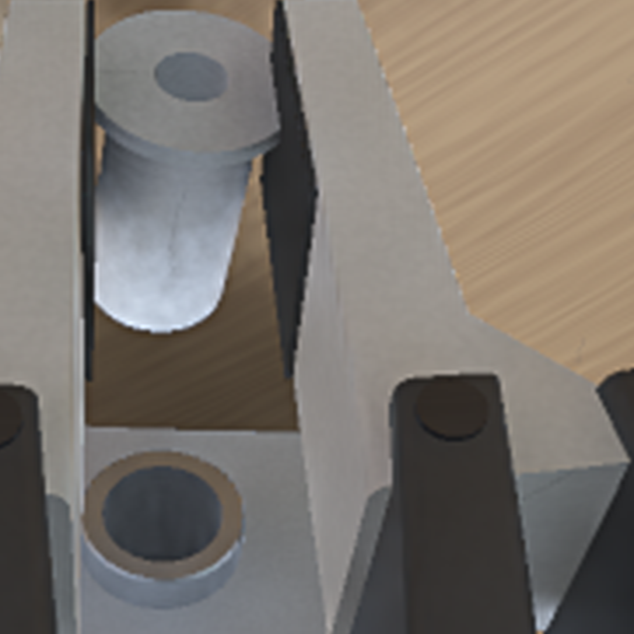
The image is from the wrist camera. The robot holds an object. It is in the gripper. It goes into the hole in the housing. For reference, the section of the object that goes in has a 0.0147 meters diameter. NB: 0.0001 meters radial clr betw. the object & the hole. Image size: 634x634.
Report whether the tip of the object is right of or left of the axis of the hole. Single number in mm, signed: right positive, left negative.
-2.3
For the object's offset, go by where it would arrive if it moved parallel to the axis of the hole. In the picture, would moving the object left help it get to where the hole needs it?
No
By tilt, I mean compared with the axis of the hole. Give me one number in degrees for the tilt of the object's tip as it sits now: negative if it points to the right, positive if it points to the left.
+5°
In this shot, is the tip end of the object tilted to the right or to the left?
It's tilted to the left.
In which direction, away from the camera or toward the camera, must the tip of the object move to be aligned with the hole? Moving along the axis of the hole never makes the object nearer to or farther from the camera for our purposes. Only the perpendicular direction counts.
toward
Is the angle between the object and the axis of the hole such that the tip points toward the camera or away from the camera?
away
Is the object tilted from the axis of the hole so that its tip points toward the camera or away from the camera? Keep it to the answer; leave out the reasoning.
away
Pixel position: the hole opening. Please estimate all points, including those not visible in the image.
[162, 513]
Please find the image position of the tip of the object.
[154, 276]
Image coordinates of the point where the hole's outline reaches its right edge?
[222, 515]
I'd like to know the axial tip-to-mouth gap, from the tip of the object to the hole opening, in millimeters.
37.4 mm
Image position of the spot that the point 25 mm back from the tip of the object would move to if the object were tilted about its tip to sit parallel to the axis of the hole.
[161, 91]
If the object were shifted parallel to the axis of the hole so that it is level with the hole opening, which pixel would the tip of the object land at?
[146, 478]
